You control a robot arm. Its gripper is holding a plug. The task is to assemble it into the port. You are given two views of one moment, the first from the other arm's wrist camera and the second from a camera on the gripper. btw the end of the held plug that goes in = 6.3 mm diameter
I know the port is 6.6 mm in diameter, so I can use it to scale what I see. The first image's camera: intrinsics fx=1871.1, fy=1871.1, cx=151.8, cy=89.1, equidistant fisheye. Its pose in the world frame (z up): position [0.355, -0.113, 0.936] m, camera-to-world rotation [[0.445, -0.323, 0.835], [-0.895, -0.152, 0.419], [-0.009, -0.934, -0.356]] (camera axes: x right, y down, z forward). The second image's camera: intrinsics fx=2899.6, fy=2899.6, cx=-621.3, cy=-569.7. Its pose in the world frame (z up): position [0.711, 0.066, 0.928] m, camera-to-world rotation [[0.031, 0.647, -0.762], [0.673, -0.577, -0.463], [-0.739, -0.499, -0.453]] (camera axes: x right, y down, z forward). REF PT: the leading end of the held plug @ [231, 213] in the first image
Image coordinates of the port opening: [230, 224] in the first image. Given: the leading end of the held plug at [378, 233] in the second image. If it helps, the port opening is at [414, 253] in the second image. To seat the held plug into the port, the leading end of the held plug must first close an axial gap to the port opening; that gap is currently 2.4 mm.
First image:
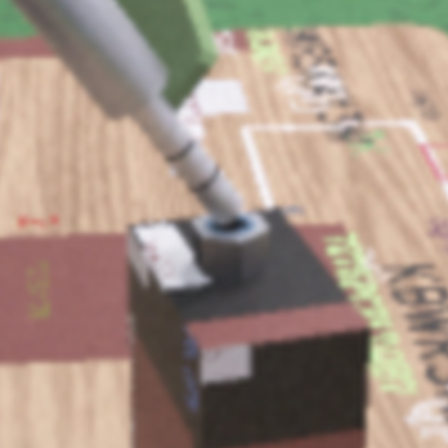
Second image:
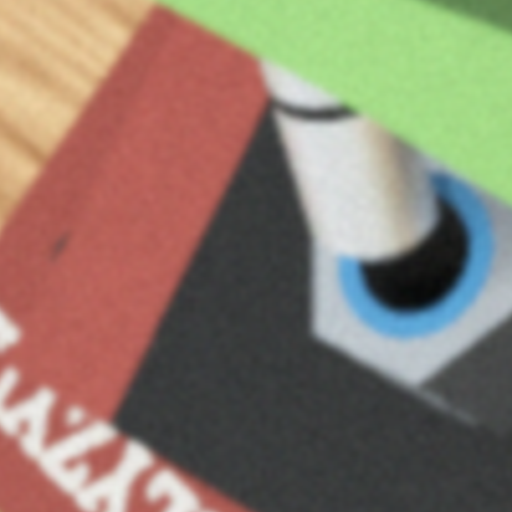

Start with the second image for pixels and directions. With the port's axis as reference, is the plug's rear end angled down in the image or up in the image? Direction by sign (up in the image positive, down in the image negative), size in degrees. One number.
34
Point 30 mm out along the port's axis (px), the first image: [231, 63]
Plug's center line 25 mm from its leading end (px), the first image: [151, 113]
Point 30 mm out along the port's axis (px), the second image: [48, 18]
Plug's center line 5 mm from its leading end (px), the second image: [354, 152]
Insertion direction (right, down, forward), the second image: [0.74, 0.50, 0.45]
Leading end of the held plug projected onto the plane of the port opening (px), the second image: [405, 250]
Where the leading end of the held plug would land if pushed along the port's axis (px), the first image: [231, 226]
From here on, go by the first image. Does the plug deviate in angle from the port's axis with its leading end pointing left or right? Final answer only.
Right
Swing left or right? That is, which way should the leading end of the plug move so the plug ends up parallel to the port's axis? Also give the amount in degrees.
33° left
